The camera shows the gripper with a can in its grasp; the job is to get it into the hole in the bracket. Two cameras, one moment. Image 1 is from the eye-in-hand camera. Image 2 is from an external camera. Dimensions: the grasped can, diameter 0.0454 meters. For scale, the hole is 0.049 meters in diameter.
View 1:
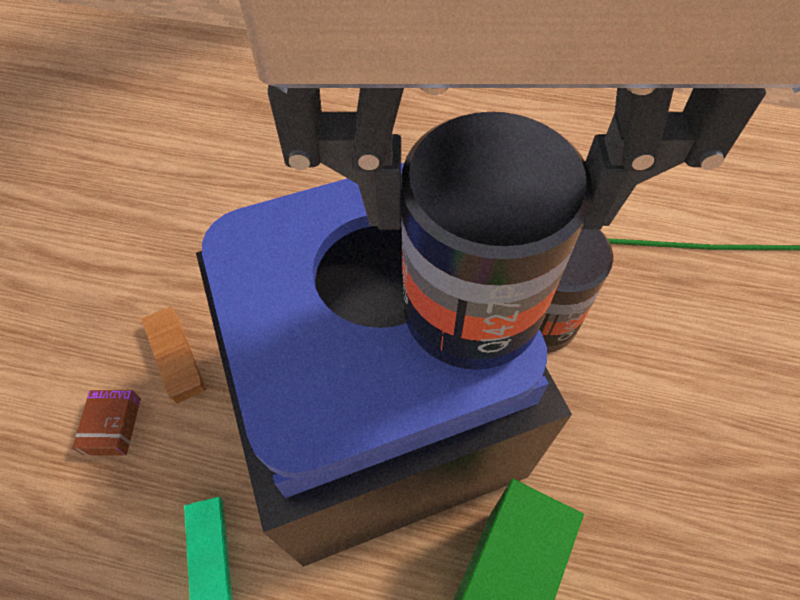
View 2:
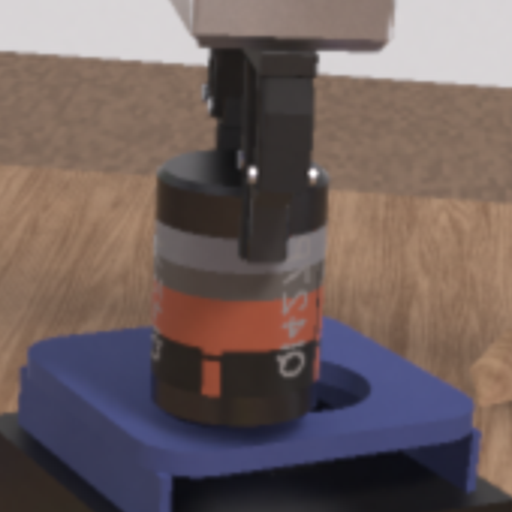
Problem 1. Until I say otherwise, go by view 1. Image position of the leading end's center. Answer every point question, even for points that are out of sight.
(471, 308)

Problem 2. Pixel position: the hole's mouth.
(381, 267)

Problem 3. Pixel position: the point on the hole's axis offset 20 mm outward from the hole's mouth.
(379, 232)

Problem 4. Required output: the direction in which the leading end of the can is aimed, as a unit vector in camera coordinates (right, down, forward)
[0.01, 0.49, 0.87]

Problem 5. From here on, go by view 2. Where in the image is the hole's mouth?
(285, 382)

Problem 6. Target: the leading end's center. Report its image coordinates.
(233, 403)

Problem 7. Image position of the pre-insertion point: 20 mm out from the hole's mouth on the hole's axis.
(291, 316)

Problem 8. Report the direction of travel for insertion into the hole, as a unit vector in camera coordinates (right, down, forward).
[-0.05, 0.92, 0.40]

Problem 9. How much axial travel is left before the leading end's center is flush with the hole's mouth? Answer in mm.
5 mm

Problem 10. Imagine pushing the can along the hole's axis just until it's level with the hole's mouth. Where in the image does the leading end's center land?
(232, 420)

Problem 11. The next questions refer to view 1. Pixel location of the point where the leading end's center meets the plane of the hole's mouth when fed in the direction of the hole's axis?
(470, 315)

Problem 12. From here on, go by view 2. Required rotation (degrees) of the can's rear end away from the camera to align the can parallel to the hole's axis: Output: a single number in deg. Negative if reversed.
0

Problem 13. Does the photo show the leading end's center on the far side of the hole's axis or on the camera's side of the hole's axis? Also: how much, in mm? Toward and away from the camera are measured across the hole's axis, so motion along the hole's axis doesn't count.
camera's side, 34 mm
